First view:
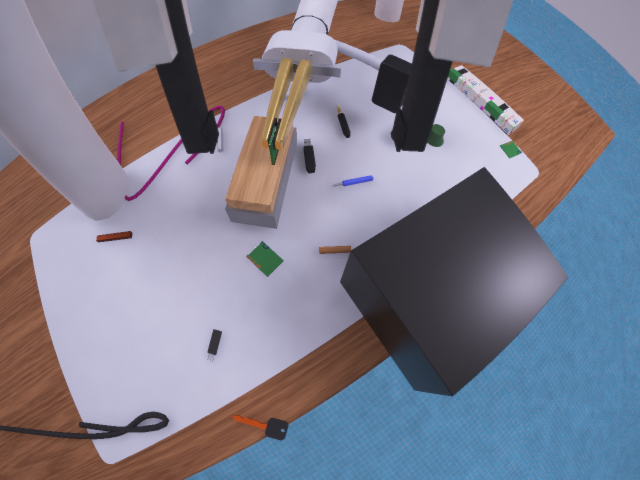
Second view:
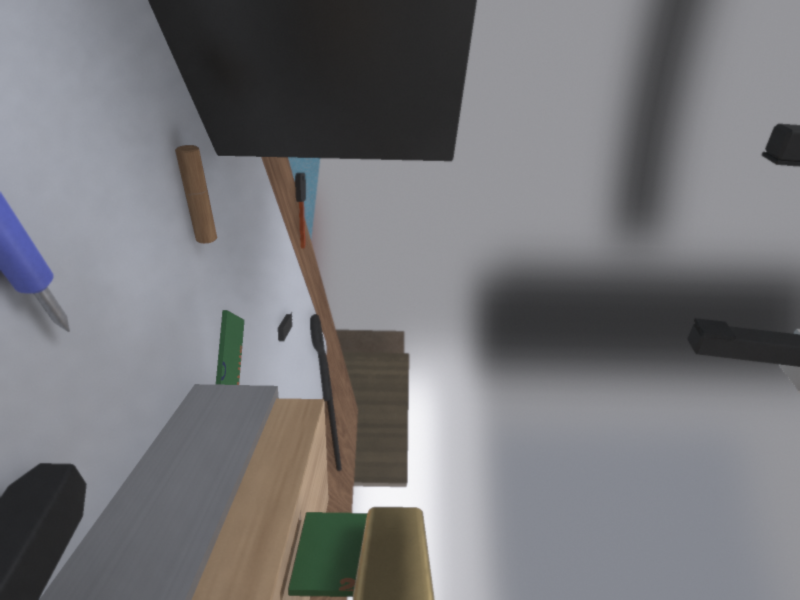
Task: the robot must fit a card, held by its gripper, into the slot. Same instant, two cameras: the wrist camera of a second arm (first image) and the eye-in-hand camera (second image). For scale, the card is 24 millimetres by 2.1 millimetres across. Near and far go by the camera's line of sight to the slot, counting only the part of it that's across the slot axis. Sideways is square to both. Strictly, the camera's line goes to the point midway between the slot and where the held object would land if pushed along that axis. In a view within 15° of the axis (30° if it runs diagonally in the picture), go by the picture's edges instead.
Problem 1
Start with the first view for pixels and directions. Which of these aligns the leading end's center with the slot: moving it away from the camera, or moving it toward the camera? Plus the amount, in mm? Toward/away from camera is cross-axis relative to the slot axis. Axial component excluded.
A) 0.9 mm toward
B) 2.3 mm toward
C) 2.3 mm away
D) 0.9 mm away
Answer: D

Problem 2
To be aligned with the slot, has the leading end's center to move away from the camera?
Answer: Yes

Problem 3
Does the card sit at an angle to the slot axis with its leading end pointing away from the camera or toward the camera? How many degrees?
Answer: 0.0°
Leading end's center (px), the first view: (275, 155)
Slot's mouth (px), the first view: (275, 155)
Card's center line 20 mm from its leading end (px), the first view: (273, 142)
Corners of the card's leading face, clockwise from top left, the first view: (276, 146), (278, 146), (273, 164), (271, 164)
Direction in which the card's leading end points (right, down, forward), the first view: [-0.03, 0.38, 0.92]
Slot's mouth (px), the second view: (291, 553)
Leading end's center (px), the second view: (297, 550)
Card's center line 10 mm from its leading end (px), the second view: (336, 551)
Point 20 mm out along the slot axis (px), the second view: (369, 554)
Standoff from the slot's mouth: 1.4 mm
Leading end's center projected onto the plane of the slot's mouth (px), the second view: (292, 550)
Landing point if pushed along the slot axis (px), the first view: (275, 155)
